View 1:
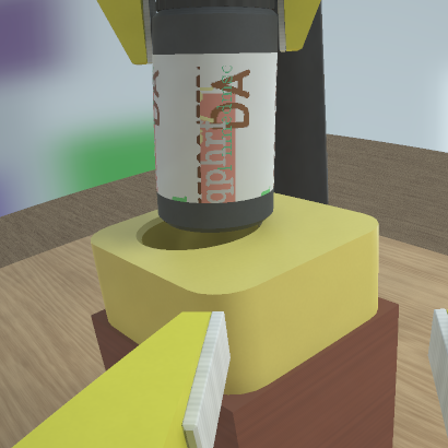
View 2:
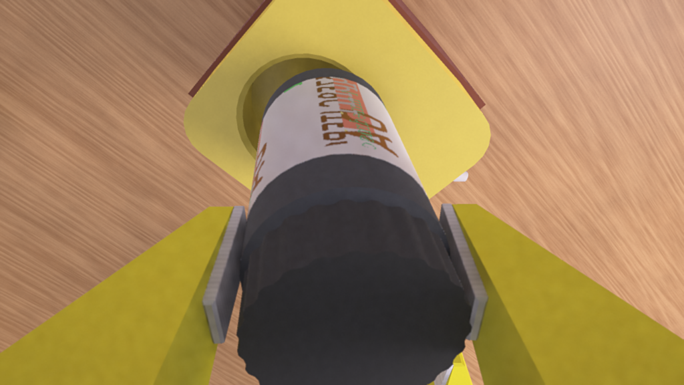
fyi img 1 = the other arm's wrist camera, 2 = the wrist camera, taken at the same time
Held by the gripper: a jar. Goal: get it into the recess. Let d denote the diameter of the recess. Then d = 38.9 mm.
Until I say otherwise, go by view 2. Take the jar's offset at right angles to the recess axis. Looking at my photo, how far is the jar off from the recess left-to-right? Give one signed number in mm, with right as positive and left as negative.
+6.0 mm

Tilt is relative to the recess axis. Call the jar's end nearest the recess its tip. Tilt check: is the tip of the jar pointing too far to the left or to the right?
left

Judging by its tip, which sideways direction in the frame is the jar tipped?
Left

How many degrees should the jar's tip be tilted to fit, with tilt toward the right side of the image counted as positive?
5°
